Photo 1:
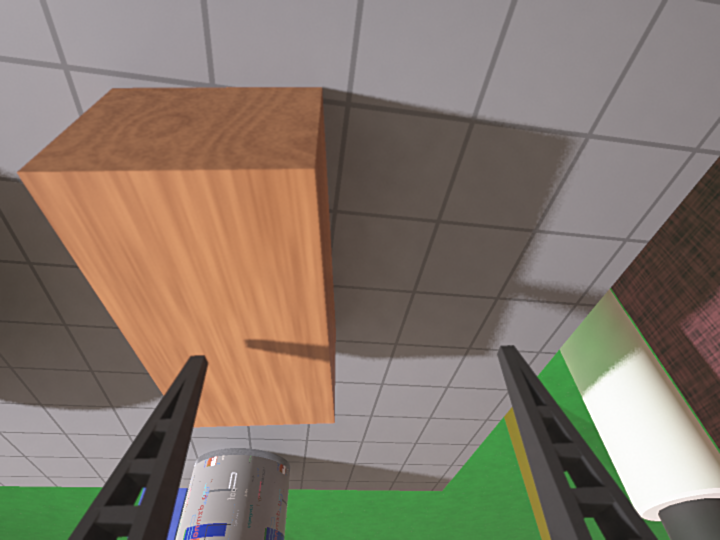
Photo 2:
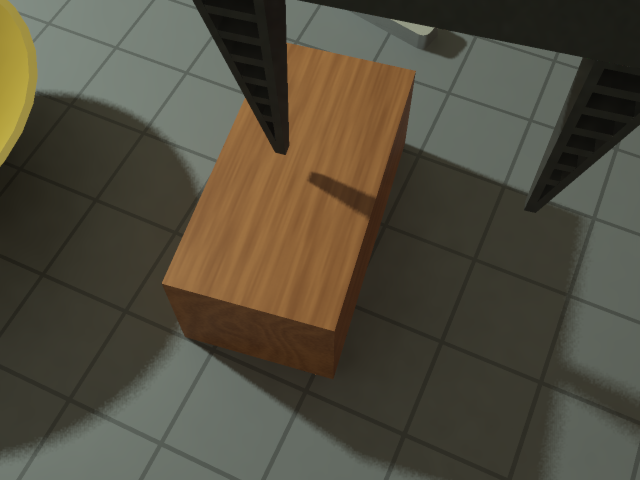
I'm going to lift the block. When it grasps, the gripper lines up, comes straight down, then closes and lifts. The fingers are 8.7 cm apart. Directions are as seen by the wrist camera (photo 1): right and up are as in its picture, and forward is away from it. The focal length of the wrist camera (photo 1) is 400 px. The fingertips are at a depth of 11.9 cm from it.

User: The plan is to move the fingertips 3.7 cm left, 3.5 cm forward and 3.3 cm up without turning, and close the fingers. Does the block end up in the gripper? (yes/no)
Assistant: yes
